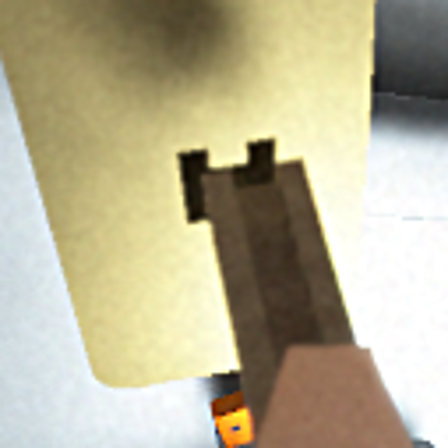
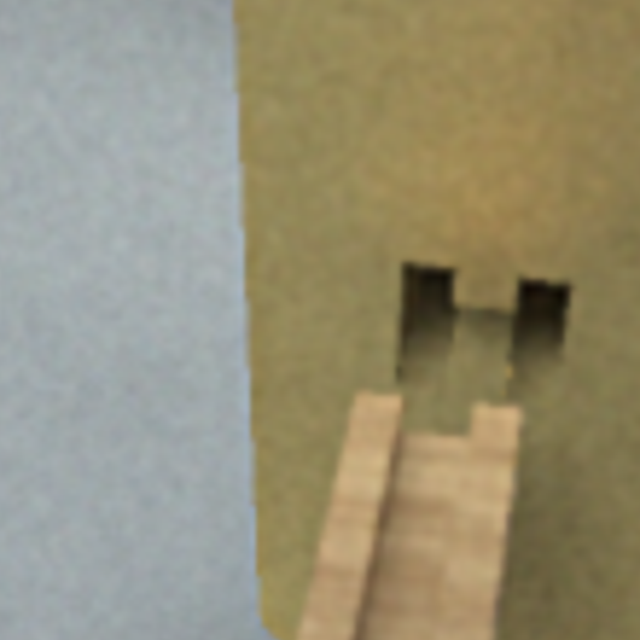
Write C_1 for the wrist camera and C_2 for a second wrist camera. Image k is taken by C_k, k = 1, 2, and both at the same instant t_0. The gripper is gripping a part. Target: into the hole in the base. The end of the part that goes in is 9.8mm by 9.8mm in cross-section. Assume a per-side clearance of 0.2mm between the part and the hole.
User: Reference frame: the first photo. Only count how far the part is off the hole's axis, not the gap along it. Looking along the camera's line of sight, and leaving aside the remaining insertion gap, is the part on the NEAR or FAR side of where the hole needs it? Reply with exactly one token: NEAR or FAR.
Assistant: NEAR
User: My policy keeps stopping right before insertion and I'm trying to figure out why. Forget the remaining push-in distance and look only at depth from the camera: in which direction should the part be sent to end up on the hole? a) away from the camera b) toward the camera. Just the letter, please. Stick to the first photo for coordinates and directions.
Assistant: a
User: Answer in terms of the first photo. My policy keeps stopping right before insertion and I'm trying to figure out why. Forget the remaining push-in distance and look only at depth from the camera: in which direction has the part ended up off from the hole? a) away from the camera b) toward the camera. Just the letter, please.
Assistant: b
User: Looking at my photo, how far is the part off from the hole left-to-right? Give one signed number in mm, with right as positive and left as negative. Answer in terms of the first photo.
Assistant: +2.0 mm
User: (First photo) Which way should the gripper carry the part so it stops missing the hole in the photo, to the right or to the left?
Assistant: It should carry it to the left.
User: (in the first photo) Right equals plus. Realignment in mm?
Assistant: -2.0 mm
